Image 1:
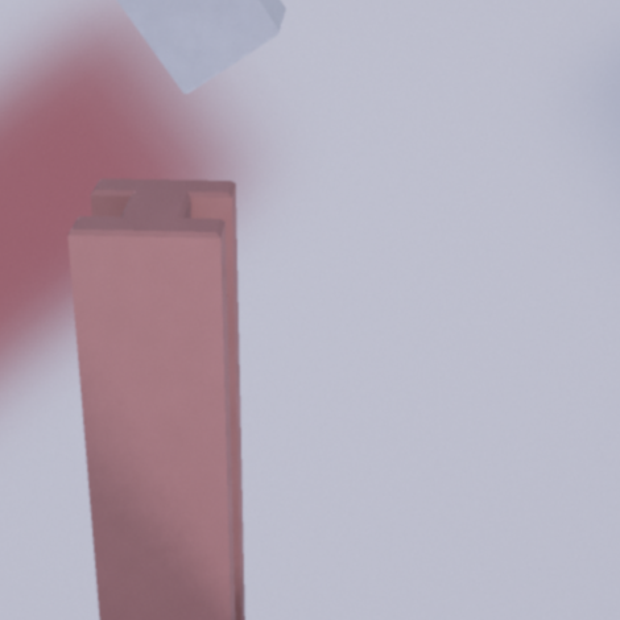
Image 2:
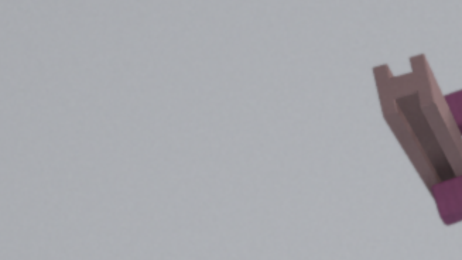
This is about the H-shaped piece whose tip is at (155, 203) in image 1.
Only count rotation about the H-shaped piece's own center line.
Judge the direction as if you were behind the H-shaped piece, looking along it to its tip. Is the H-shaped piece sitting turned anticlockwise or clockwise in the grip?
anticlockwise
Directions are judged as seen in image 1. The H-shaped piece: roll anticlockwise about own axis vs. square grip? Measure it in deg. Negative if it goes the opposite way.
-4
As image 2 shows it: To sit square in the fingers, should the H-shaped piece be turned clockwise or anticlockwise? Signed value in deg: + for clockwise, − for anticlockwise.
-4
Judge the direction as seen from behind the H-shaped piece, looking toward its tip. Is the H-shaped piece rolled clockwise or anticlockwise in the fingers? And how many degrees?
4° anticlockwise
